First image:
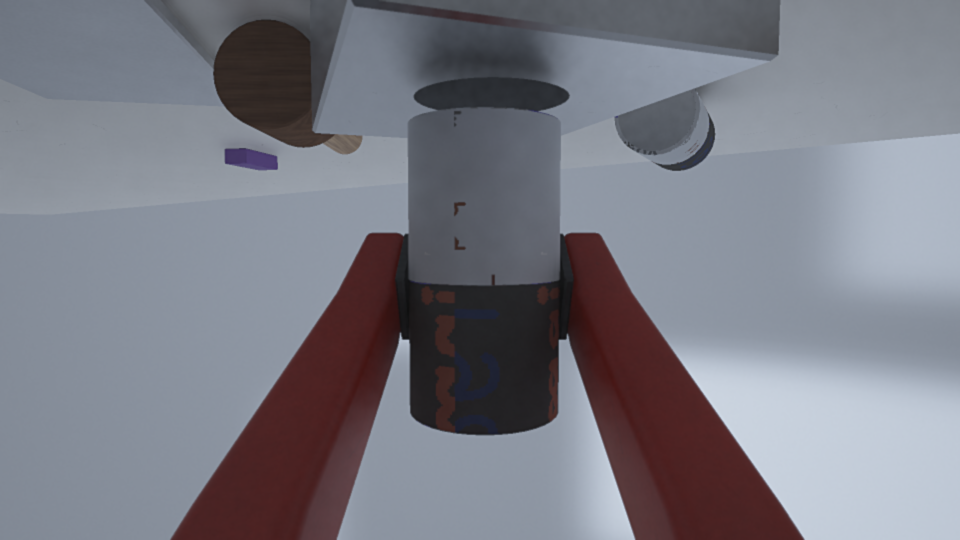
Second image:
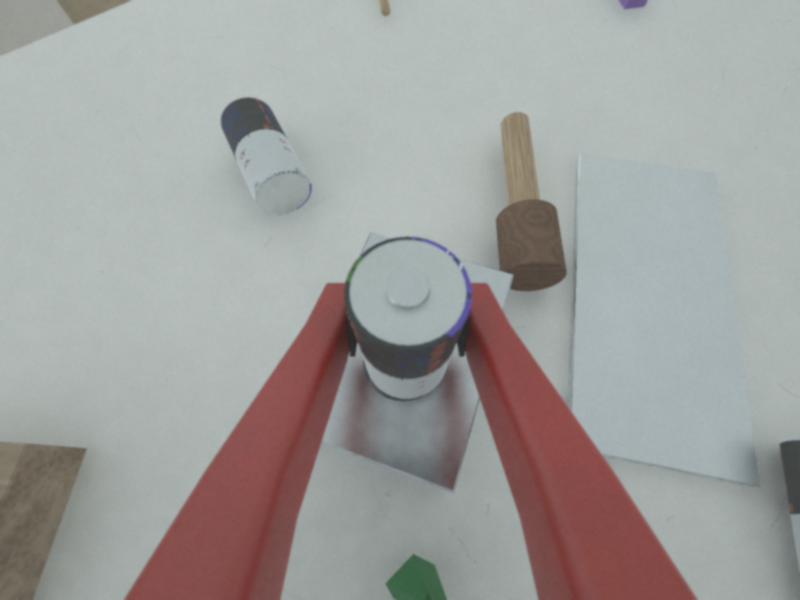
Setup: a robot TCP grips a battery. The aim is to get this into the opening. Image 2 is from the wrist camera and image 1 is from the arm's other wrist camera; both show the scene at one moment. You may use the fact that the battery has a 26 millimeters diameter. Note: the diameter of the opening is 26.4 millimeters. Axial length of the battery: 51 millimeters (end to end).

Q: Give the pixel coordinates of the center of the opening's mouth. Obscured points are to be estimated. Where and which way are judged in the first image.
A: (491, 98)

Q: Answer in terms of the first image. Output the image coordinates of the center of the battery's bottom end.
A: (484, 122)

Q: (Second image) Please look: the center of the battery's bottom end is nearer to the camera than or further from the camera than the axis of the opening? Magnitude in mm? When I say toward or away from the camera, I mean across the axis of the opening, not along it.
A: nearer, 0.1 mm

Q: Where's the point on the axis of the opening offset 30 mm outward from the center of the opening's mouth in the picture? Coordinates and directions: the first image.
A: (491, 274)

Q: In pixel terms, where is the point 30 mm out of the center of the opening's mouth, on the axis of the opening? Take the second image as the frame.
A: (402, 329)

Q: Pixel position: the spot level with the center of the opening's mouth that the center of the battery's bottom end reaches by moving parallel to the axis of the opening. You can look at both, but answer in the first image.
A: (484, 98)

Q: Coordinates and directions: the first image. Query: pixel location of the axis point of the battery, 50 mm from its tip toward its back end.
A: (484, 410)

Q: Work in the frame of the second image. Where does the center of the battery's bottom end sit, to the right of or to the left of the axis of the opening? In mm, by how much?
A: right, 1.2 mm

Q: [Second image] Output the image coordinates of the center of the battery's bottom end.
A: (406, 357)

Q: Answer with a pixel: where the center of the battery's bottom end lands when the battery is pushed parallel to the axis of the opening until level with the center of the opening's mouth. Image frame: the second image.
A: (406, 361)

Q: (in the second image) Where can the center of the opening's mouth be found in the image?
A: (402, 360)

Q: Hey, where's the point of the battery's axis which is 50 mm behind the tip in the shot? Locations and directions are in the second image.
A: (407, 289)

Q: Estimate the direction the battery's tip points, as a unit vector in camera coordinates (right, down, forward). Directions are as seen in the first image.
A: [0.00, -1.00, -0.06]

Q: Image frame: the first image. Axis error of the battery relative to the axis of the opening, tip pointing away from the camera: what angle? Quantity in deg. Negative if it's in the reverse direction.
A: 0.0
